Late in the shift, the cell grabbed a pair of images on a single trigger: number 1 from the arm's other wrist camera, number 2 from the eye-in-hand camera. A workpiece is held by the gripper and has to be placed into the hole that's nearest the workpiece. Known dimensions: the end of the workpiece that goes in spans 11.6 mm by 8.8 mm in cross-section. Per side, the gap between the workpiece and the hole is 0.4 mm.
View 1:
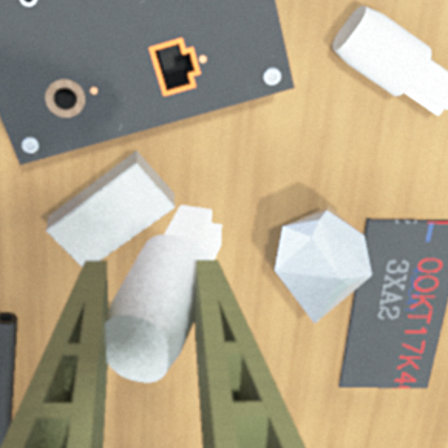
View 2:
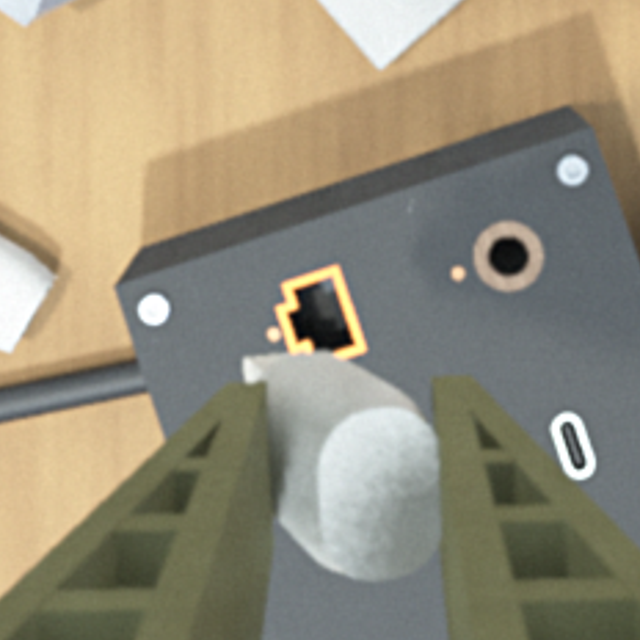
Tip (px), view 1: (196, 230)
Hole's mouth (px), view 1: (172, 67)
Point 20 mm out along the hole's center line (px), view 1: (174, 92)
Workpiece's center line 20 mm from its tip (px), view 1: (168, 284)
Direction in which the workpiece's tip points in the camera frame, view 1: [0.30, -0.57, 0.76]
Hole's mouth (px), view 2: (324, 317)
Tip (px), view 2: (273, 405)
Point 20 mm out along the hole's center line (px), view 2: (320, 350)
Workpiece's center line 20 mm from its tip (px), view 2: (321, 444)
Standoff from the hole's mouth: 78 mm
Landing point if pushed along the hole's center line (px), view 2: (301, 260)
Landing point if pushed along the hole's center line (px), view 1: (184, 99)
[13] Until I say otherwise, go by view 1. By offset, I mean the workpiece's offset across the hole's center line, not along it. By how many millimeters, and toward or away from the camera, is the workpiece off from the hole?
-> 10 mm away from the camera.
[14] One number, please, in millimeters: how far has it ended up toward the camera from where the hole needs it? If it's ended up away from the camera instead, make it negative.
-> -10 mm
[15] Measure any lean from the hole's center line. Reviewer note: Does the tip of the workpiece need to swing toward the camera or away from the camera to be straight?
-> The tip needs to swing 3° away from the camera.
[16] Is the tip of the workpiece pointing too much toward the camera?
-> Yes
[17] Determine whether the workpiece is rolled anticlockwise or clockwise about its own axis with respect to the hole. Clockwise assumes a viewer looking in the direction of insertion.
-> Clockwise
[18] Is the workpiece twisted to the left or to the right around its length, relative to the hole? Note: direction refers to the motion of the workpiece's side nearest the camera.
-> Right
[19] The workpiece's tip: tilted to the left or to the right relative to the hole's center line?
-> Right
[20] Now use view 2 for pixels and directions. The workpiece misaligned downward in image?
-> No
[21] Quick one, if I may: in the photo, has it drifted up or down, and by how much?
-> Up, 9 mm
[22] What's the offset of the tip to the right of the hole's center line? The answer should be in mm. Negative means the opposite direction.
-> -4
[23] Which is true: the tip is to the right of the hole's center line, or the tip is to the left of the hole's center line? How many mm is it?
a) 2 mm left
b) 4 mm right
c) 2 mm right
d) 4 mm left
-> d
